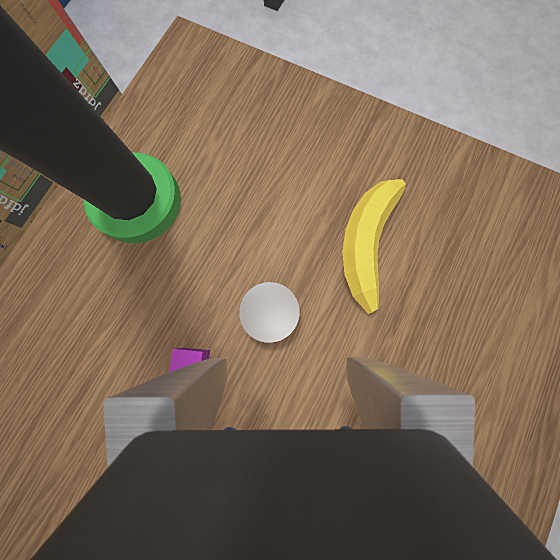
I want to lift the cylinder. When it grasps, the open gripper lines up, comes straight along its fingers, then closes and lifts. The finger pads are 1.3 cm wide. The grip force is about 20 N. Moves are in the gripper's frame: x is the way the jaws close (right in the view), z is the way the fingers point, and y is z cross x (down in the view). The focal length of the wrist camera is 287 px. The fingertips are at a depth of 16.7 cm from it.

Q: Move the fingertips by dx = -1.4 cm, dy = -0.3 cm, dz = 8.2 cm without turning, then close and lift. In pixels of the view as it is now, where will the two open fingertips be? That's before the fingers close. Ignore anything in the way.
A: [229, 329] and [310, 328]

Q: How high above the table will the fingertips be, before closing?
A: 2.1 cm

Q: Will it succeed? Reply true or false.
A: false
